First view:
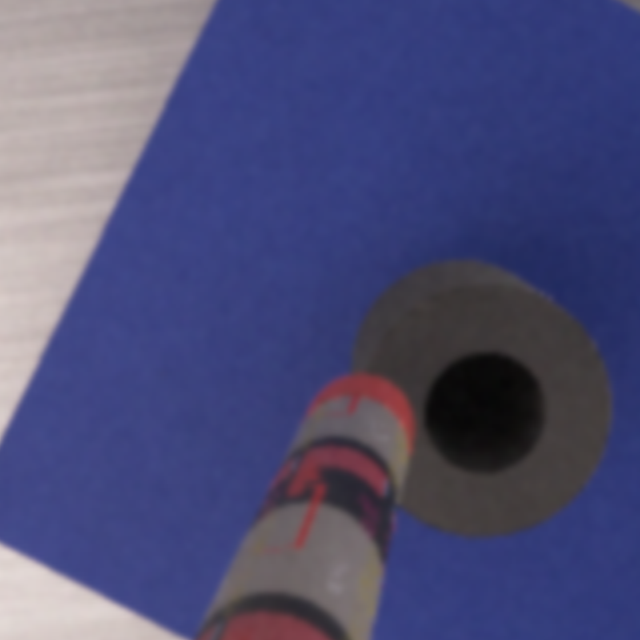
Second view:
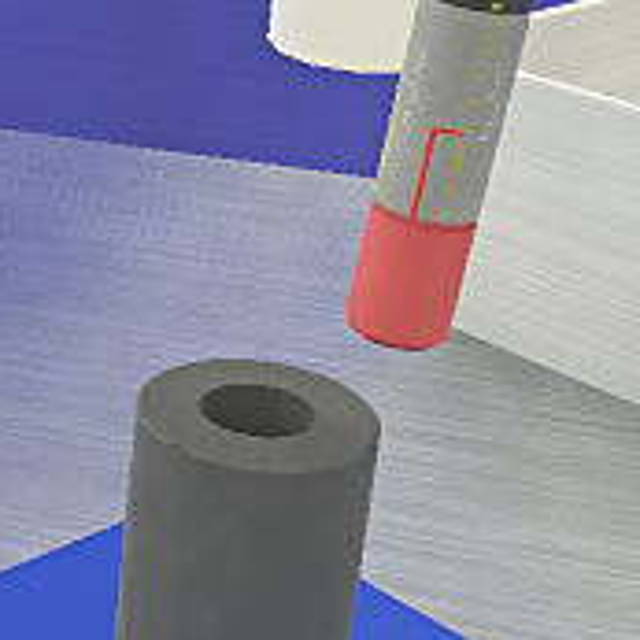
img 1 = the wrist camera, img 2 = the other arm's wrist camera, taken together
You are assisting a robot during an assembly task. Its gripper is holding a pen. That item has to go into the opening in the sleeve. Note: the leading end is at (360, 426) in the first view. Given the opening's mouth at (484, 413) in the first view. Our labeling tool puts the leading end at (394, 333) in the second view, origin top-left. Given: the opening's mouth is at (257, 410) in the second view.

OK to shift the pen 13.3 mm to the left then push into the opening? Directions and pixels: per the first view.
Not yet. That move goes the wrong way. Swing the pen's back end 5° to the right and 3° toward the top of the picture, pivoting on its leading end. Shift the pen 13.3 mm to the right. Then push it straight in.
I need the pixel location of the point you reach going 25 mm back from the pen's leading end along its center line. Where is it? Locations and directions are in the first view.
(344, 473)
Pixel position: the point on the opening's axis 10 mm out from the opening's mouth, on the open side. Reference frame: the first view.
(492, 425)
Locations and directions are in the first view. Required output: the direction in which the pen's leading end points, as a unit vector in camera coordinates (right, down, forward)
[0.13, -0.31, 0.94]
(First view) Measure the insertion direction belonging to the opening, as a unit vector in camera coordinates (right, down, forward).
[0.05, -0.27, 0.96]
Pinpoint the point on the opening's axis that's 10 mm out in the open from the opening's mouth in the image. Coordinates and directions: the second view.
(267, 328)
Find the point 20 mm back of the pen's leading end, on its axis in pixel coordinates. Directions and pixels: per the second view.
(438, 155)
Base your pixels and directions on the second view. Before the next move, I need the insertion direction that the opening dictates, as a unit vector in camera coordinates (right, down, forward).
[-0.02, 0.92, 0.39]
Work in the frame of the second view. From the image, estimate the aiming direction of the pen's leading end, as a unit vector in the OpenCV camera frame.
[-0.11, 0.92, 0.39]
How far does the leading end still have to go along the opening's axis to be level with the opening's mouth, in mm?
12.5 mm
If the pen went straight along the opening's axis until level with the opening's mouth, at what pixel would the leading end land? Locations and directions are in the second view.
(378, 437)
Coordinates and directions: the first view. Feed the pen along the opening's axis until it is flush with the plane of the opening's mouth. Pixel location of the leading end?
(358, 411)
